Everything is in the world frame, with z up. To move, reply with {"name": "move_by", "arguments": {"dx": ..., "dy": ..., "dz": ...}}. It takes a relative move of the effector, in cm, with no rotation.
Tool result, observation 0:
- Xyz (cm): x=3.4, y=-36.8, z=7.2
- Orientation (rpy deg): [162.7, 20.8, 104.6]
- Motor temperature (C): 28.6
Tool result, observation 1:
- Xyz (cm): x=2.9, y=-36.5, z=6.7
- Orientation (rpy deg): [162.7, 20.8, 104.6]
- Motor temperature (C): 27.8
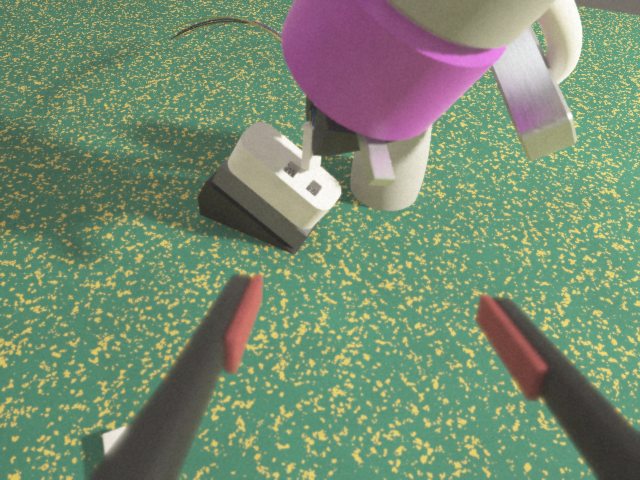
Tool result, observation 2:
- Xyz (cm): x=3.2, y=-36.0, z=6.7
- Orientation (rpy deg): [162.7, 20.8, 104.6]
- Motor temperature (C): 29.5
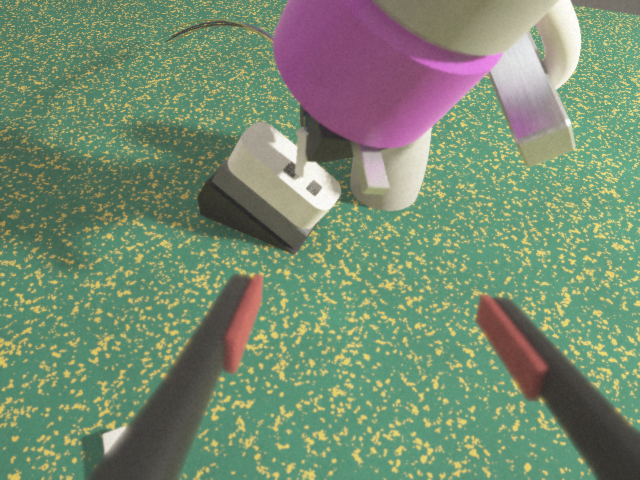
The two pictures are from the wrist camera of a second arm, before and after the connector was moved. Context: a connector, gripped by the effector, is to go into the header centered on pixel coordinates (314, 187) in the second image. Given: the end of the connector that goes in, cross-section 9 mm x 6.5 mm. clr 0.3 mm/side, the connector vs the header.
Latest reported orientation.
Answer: [162.7, 20.8, 104.6]
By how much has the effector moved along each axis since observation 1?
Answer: x=0.3, y=0.5, z=0.0
